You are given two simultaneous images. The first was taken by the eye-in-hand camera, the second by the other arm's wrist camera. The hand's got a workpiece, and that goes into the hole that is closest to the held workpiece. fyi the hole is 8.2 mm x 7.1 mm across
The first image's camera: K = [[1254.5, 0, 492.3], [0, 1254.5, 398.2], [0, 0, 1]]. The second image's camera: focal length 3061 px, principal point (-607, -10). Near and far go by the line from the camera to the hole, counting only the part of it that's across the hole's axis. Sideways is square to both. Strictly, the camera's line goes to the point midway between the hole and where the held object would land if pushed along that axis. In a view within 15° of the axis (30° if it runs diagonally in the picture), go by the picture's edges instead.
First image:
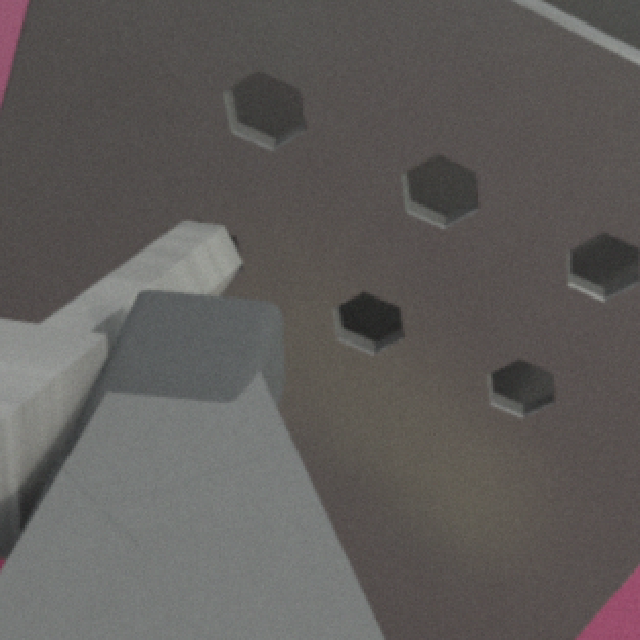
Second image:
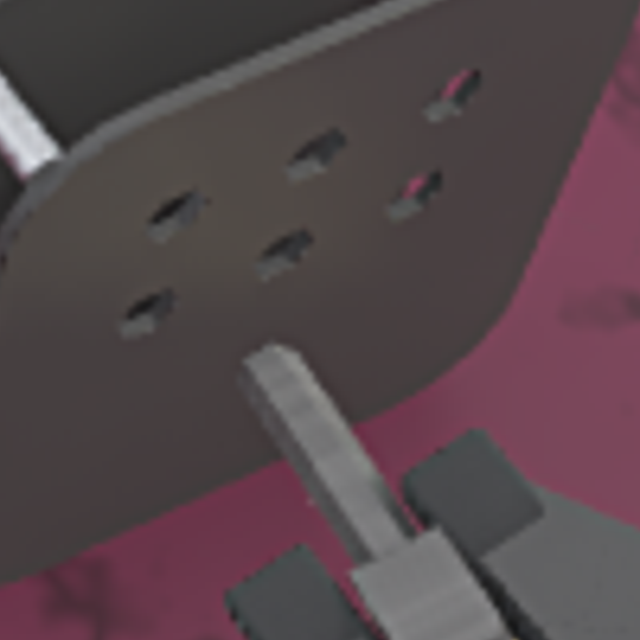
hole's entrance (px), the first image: (265, 111)
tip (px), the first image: (205, 255)
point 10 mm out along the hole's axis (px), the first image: (242, 163)
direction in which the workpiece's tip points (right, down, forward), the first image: [0.15, -0.39, 0.91]
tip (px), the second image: (265, 365)
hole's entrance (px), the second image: (175, 216)
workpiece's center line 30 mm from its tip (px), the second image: (401, 569)
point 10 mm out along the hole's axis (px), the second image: (229, 283)
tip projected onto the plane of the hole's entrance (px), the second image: (168, 244)
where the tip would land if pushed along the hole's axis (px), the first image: (248, 155)
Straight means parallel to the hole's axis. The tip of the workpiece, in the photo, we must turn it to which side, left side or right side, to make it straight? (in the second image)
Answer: left
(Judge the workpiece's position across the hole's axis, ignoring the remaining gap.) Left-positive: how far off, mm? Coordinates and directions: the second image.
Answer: 2.5 mm
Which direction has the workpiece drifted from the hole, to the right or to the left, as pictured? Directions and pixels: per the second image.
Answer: It has drifted to the left.
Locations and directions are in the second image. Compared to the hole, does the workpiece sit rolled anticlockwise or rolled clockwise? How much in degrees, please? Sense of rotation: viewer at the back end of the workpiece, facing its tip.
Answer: anticlockwise, 22°
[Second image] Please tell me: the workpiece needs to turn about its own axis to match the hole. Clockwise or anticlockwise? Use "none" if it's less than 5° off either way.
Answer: clockwise
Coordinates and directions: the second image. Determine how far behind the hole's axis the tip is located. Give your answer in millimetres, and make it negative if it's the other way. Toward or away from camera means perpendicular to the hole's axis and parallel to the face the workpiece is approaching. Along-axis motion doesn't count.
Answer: 4.7
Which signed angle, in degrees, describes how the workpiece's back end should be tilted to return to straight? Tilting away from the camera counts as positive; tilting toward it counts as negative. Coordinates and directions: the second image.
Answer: +17°
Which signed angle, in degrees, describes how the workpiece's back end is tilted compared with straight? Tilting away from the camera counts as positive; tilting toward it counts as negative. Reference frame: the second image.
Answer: -17°
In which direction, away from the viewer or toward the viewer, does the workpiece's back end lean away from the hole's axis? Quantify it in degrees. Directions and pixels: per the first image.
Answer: toward, 12°
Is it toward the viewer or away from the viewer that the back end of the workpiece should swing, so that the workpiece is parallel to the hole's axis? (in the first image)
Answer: away
